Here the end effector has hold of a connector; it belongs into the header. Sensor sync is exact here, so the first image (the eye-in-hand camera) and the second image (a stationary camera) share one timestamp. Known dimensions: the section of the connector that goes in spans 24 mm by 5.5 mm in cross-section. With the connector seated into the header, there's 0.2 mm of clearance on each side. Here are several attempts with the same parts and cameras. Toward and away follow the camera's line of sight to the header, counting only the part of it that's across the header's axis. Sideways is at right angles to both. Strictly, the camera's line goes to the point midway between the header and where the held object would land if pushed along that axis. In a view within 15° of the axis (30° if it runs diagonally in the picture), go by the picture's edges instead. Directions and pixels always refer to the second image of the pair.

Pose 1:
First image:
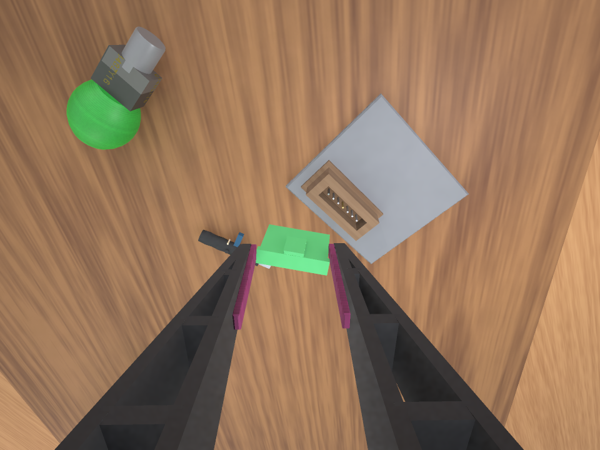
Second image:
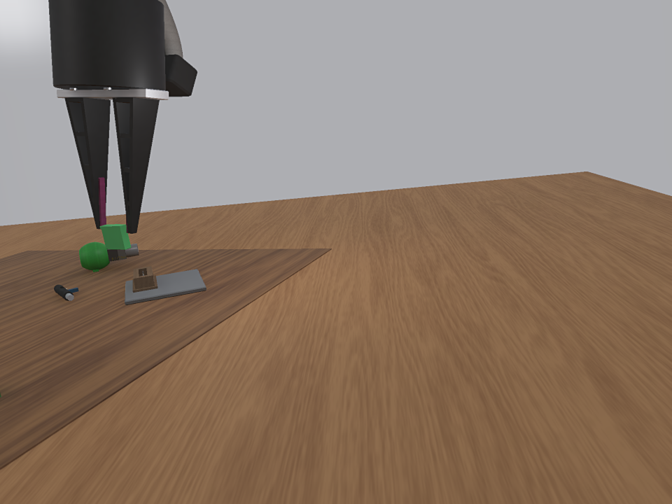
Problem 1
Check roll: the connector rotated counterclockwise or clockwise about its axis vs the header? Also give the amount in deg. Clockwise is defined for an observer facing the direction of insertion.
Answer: 36° counterclockwise

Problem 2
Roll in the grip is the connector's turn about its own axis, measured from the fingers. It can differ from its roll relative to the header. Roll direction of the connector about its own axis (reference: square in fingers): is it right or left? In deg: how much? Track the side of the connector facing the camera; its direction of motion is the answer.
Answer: 7° left

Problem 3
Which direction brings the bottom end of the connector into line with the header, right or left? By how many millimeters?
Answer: 13.9 mm right

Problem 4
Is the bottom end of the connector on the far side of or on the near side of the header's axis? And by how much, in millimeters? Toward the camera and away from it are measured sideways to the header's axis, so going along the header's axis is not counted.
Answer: 11.4 mm to the far side
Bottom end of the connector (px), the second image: [118, 248]

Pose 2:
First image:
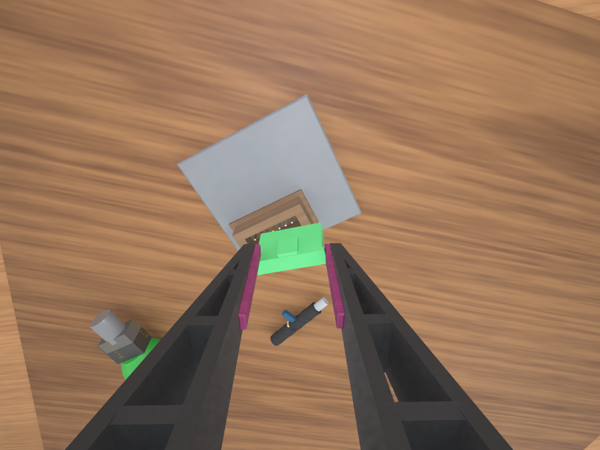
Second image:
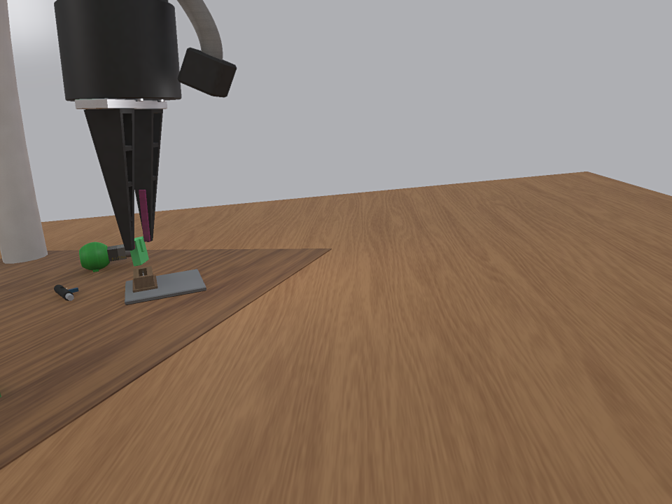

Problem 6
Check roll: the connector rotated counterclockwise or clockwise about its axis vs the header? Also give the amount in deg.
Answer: 13° clockwise

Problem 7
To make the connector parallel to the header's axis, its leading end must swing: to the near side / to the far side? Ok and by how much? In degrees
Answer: 5° to the far side

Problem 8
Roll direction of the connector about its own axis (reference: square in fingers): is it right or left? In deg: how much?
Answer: 13° right

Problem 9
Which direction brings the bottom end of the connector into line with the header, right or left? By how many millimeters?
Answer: 0.4 mm left

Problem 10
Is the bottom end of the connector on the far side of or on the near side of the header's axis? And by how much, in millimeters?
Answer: 9.3 mm to the near side
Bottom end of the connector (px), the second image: [141, 263]

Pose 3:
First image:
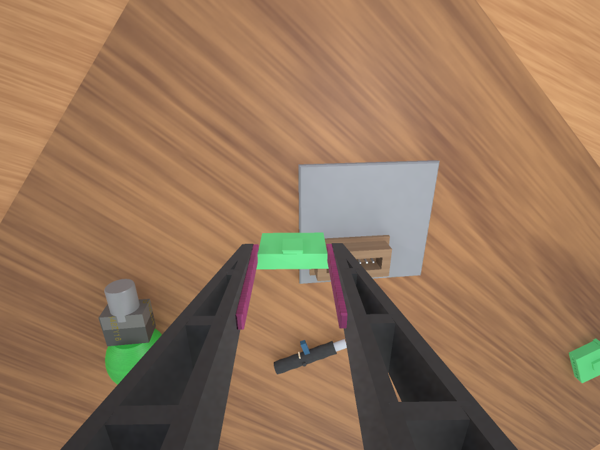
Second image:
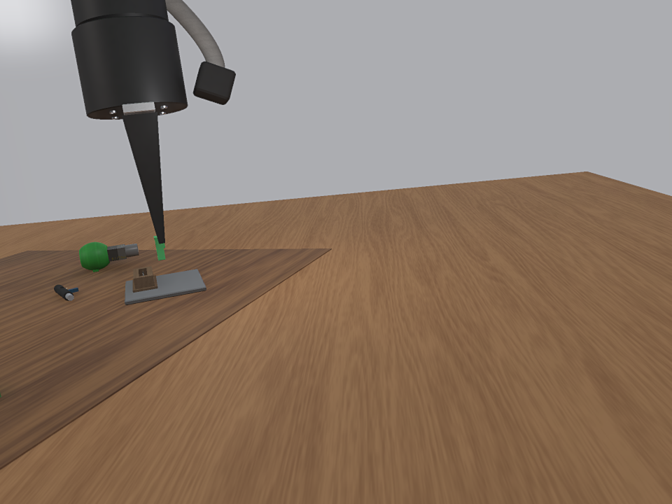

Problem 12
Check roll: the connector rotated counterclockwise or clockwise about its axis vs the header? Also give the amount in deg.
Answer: 0°

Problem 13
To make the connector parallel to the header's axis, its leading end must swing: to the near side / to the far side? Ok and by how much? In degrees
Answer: 6° to the far side

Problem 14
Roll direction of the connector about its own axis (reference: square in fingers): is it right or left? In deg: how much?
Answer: 0°

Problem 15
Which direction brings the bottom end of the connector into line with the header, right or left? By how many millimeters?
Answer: 15.5 mm left

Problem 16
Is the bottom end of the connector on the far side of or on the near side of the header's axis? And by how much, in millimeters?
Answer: 26.6 mm to the far side
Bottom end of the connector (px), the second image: [161, 258]
